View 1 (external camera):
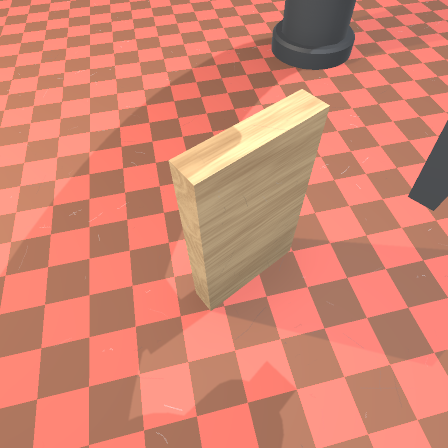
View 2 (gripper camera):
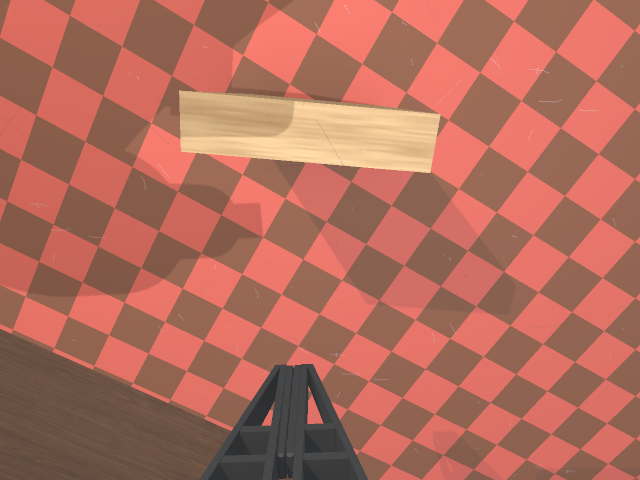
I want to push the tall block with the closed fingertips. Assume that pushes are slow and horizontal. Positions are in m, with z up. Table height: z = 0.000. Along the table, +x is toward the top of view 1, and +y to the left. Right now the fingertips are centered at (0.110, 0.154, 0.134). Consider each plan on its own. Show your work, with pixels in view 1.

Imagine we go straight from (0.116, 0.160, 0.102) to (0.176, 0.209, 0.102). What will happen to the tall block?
Center of mass: (248, 219)
Path: (359, 240) to (217, 126)
The push is 0.102 m up, and the edge of the base is 0.008 m past the center of mass.
Tipping takes table friction over about 0.1, and most tables have more.
Answer: It starts to tip over.

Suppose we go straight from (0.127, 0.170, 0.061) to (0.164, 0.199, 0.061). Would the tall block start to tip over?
Center of mass: (248, 219)
Path: (303, 268) to (237, 206)
The push is 0.061 m up, and the edge of the base is 0.008 m past the center of mass.
Tipping takes table friction over about 0.1, and most tables have more.
Answer: Yes.

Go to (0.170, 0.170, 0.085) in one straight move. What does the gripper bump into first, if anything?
Path of the gripper's tip: (429, 192) to (300, 163)
Height above the table: 0.134 m to 0.085 m
After 0.068 m, a finger hits the tall block at (329, 105).
Answer: The tall block

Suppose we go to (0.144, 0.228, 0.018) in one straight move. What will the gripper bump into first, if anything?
Path of the gripper's tip: (429, 192) to (189, 277)
Height above the table: 0.134 m to 0.018 m
After 0.092 m, a finger hits the tall block at (264, 143).
Answer: The tall block
